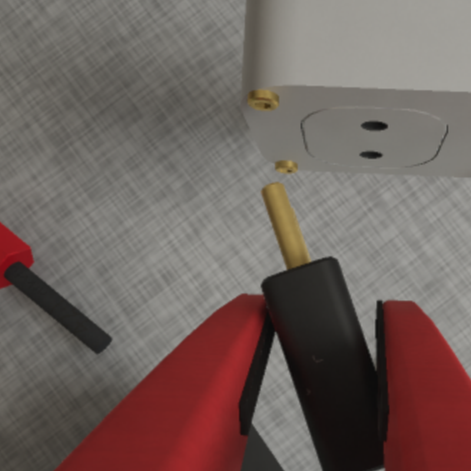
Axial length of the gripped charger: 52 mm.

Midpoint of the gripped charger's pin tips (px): [277, 198]
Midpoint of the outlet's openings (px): [372, 141]
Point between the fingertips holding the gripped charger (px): [327, 310]
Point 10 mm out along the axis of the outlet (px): [370, 185]
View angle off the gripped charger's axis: 75.0°
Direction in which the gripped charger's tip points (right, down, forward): [-0.32, -0.95, 0.05]
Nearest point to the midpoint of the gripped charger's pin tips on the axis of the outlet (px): [369, 220]
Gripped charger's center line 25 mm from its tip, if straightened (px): [271, 326]
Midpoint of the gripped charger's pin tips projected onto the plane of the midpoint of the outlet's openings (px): [282, 108]

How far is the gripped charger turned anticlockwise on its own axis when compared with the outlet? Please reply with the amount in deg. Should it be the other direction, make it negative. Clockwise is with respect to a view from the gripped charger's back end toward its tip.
0.1

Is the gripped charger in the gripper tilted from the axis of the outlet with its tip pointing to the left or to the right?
Left

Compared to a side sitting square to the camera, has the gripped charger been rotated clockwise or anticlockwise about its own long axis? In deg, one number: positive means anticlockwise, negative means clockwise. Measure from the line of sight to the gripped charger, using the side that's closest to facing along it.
2.0

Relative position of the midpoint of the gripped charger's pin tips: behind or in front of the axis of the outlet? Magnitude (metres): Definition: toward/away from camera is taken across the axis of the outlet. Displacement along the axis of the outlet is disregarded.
In front, 0.0160 m

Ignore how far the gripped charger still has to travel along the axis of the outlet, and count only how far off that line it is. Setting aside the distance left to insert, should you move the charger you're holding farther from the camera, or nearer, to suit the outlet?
Farther
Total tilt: 21.3°
